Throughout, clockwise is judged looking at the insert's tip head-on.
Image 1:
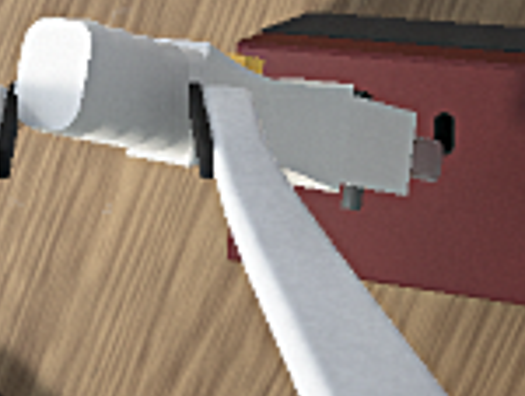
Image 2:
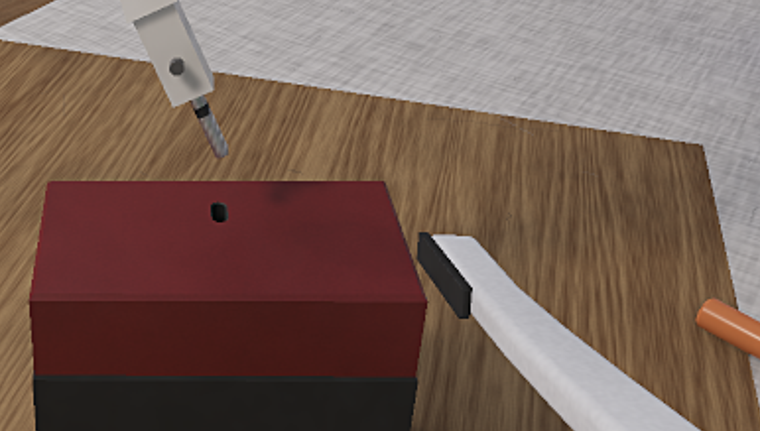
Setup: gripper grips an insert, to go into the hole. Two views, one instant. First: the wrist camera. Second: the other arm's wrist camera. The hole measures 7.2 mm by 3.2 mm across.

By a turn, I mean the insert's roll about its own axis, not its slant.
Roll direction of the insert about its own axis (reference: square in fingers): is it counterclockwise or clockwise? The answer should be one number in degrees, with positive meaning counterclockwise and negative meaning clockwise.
14.2

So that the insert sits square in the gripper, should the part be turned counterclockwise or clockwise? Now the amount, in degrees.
14.2° clockwise
